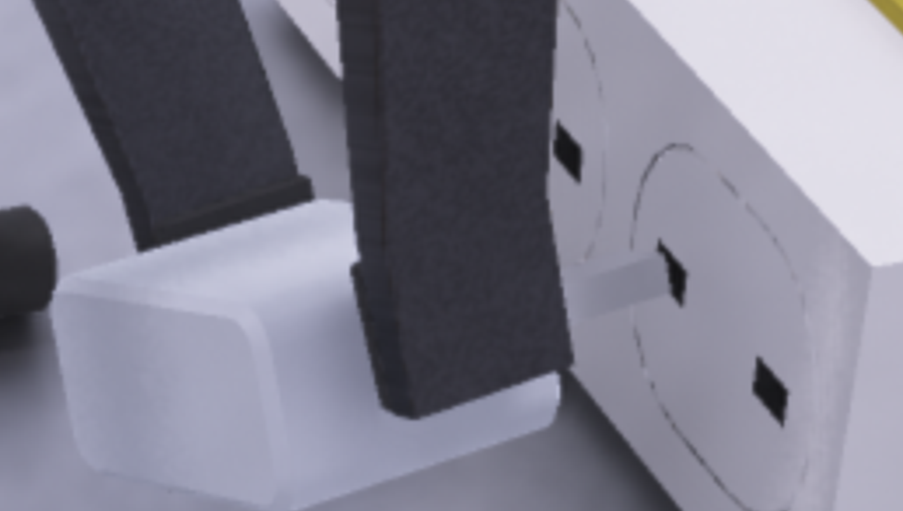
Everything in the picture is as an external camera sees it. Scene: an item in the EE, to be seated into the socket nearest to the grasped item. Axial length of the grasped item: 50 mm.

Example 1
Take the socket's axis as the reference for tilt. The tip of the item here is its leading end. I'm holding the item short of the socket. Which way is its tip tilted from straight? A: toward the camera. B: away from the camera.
B

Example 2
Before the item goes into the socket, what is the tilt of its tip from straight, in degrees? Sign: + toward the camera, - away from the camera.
-10°

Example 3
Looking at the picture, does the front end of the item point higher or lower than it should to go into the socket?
higher

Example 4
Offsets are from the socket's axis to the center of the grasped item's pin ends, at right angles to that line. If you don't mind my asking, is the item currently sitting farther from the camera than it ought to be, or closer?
farther

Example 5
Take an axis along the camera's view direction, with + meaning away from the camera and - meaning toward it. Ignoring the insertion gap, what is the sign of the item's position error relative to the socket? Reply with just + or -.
+

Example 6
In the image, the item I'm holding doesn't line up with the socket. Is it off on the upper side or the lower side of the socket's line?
upper

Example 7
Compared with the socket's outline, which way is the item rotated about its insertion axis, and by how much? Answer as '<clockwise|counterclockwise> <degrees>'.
counterclockwise 25

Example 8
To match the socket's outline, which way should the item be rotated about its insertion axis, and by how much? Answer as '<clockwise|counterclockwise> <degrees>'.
clockwise 25

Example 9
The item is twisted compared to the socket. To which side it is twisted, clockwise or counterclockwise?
Counterclockwise
